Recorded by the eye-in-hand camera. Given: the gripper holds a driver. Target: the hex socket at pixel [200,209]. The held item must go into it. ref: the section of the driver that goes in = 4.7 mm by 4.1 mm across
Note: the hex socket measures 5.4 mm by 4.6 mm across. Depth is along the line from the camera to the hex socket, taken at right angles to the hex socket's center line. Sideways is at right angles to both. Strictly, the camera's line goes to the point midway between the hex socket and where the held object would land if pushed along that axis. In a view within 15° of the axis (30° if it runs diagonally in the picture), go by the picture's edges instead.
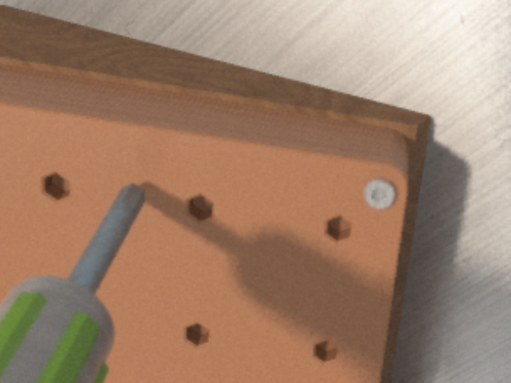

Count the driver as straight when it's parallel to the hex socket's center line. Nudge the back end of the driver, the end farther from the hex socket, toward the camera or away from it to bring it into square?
Toward the camera

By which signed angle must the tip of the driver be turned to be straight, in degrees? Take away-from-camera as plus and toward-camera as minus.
+2°

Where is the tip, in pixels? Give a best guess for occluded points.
[133, 194]

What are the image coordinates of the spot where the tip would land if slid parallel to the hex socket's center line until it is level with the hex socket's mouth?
[138, 187]

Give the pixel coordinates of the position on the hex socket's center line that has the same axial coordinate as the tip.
[197, 216]

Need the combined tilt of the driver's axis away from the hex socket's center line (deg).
2°
